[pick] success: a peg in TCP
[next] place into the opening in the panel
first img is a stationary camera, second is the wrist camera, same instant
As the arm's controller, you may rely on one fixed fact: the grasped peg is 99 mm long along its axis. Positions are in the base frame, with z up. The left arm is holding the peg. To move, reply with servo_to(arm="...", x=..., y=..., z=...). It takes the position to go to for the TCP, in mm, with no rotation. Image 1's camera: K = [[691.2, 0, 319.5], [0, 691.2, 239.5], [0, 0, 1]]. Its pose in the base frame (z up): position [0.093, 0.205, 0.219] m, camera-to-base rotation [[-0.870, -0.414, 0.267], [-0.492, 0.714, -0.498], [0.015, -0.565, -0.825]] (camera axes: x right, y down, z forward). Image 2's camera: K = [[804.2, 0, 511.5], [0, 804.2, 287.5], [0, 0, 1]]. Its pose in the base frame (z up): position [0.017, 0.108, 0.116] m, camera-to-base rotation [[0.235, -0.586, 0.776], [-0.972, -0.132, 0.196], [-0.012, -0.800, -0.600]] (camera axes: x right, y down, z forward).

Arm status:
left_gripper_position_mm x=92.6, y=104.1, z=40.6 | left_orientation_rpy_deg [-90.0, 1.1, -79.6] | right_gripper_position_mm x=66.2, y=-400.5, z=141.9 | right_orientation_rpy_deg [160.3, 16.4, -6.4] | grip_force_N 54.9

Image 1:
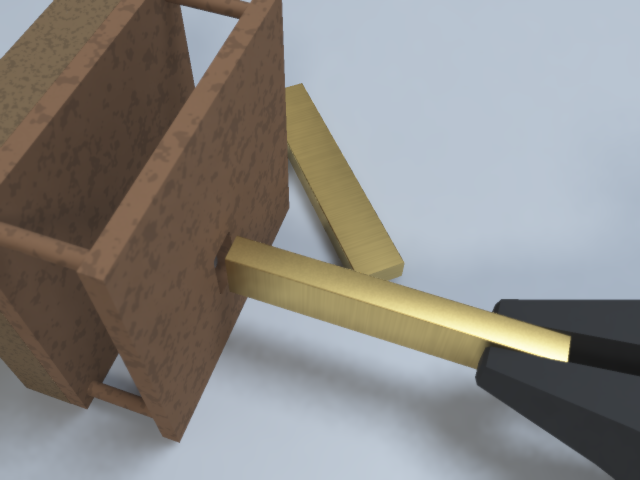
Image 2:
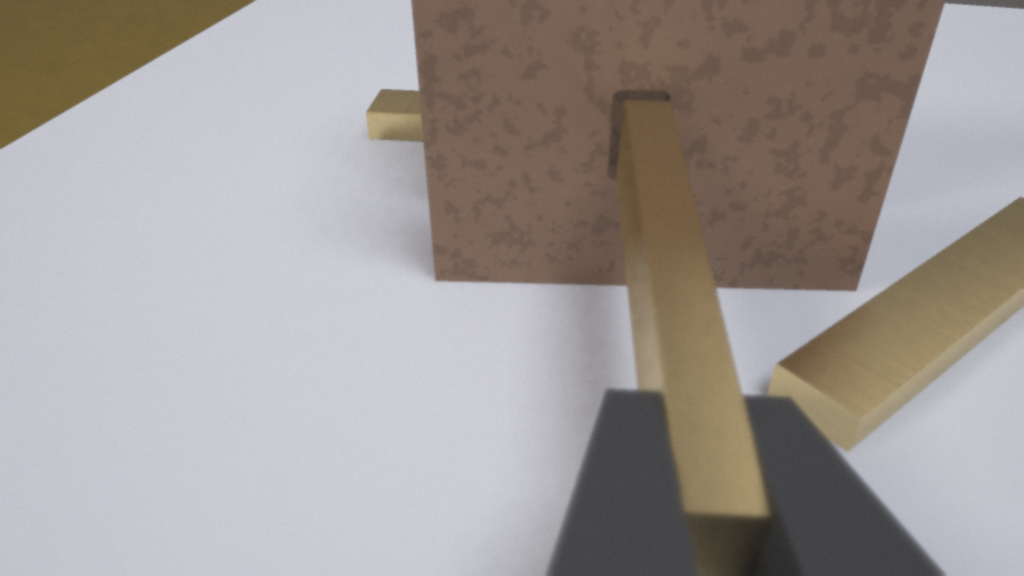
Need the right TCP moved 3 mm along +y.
servo_to(arm="right", x=66.2, y=-397.5, z=141.9)

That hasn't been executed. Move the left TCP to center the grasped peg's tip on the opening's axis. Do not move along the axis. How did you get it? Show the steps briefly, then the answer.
Now at x=92.6, y=104.1, z=40.6
Move by x=-0.1, y=0.8, z=-0.2
x: 92.6 - 0.1 = 92.5
y: 104.1 + 0.8 = 104.9
z: 40.6 - 0.2 = 40.4
Answer: servo_to(arm="left", x=92.5, y=104.9, z=40.4)
